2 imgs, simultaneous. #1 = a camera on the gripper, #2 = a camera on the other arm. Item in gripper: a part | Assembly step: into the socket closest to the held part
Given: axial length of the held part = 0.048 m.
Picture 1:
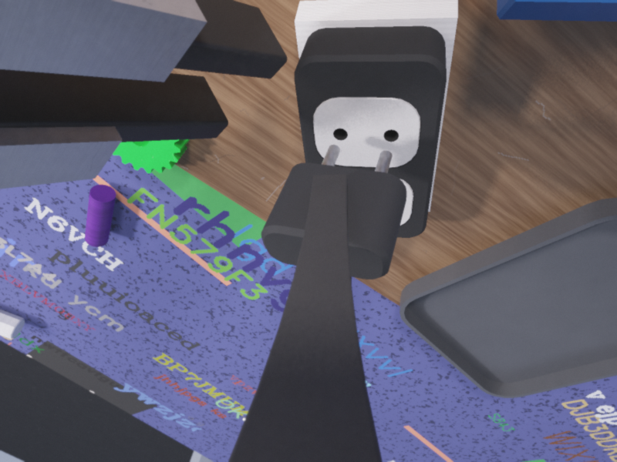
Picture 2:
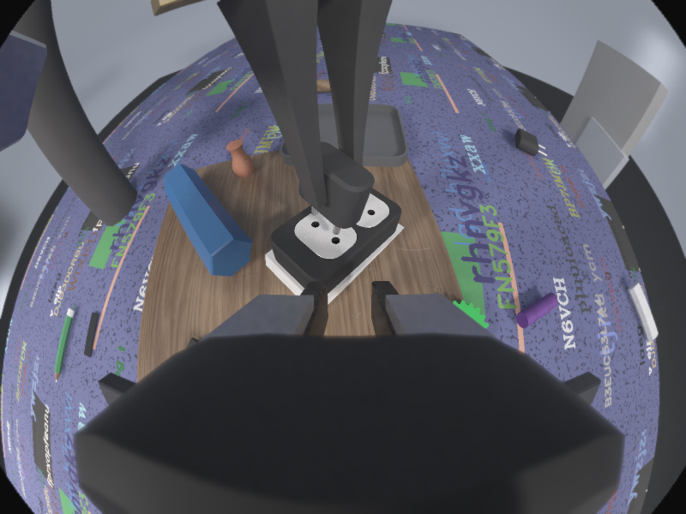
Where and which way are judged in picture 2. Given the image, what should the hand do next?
Tilt the part's rear end 7.3° to the left and 3.8° away from the viewer, pivoting on its tip. Shift the part 1 mm away from the viewer. Then guide it straight in.
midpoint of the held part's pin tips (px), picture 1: [360, 151]
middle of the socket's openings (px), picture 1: [365, 135]
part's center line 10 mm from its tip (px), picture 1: [353, 170]
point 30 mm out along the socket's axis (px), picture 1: [356, 189]
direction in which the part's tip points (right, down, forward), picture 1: [0.31, -0.76, 0.58]
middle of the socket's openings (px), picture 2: [325, 232]
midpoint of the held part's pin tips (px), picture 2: [325, 222]
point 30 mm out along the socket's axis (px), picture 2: [325, 198]
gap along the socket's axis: 11 mm
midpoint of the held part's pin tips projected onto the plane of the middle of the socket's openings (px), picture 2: [325, 233]
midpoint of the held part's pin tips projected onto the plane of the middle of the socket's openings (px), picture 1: [363, 133]
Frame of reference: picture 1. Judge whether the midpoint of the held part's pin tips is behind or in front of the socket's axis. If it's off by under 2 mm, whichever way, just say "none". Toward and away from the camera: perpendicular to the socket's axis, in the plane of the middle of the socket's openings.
none
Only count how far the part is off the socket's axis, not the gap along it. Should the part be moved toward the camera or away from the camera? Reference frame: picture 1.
away from the camera
